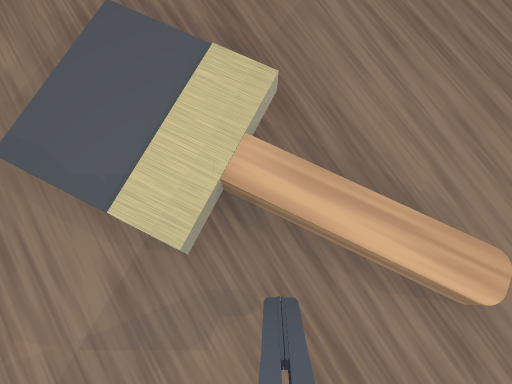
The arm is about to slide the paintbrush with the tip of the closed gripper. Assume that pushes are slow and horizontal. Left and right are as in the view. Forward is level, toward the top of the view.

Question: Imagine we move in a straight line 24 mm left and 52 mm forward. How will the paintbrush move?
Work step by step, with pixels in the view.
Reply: The push goes from (280, 302) to (207, 146).
In the view, it goes mostly up.
The center of mass is at (208, 149).
The push's line passes through the center of mass.
Pushing up, through the center of mass, slides it with almost no turn.
Answer: It slides along with almost no turn.

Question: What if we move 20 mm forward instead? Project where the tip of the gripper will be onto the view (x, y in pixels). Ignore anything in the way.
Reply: (279, 237)

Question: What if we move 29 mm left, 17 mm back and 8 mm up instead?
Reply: (178, 368)
